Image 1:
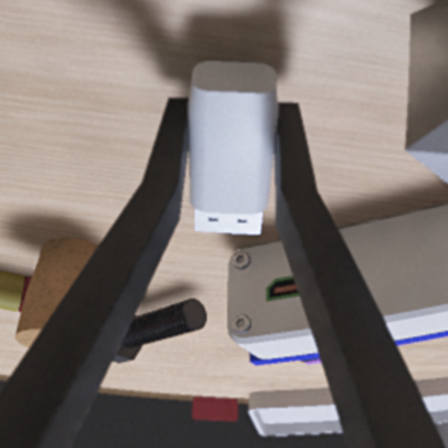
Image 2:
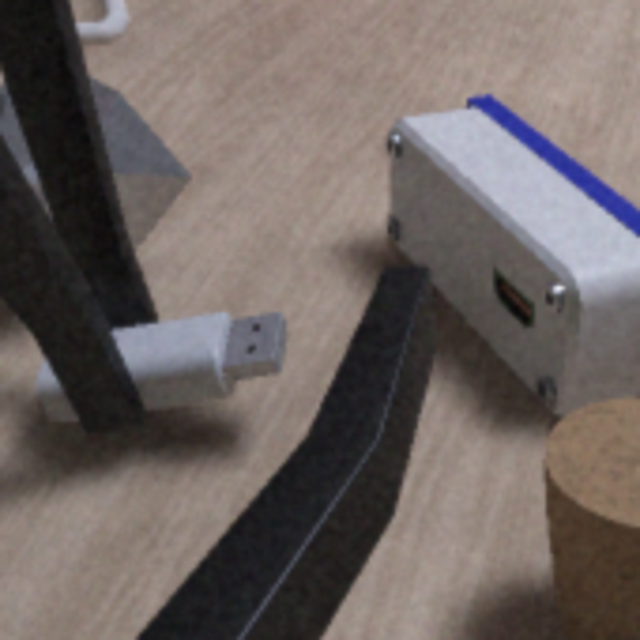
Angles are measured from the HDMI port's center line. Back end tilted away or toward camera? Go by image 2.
away
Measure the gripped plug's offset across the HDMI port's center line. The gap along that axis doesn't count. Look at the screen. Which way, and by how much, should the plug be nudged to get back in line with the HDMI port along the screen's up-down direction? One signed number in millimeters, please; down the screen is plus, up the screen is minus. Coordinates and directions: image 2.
+1 mm
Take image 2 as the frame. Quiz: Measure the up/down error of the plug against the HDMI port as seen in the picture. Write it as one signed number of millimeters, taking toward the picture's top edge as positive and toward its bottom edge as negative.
+1 mm
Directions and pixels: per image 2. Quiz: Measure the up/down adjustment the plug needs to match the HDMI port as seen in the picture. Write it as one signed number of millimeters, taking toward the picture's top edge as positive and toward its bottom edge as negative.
-1 mm
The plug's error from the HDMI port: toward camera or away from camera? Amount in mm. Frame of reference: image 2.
Toward camera, 1 mm.
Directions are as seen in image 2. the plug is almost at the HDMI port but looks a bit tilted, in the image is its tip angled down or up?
its tip is angled down.
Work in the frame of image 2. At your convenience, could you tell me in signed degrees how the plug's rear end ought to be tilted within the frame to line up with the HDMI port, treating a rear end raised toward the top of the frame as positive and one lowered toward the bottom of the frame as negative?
-3°
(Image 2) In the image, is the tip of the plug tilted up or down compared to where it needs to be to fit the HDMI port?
down
